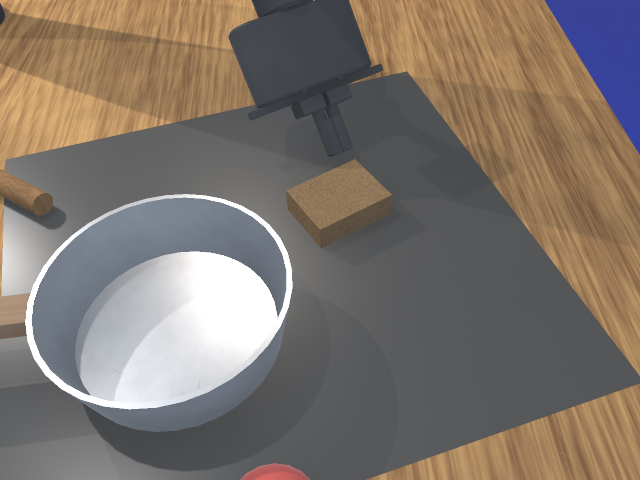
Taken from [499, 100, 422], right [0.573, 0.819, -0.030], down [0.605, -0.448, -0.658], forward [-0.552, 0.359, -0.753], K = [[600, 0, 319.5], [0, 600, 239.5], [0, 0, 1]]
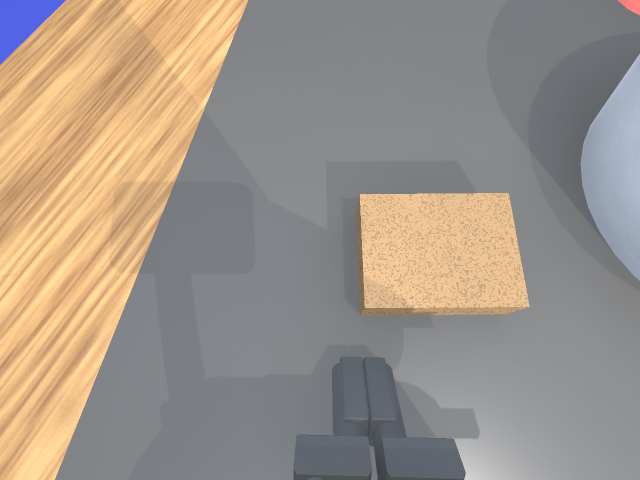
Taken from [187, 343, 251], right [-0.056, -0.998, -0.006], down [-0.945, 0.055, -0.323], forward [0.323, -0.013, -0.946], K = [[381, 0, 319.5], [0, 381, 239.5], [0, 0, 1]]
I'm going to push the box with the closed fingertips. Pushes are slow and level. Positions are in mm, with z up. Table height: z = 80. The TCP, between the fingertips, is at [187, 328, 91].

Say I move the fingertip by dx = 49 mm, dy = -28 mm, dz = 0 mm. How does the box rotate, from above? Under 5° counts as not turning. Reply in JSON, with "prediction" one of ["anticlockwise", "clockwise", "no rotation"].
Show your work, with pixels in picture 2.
The push goes from [361, 369] to [415, 246].
In picture 2, it goes mostly up.
The center of mass is at [433, 254].
The push's line passes left of the center of mass.
Pushing up, left of the center of mass, turns it clockwise.
Answer: {"prediction": "clockwise"}
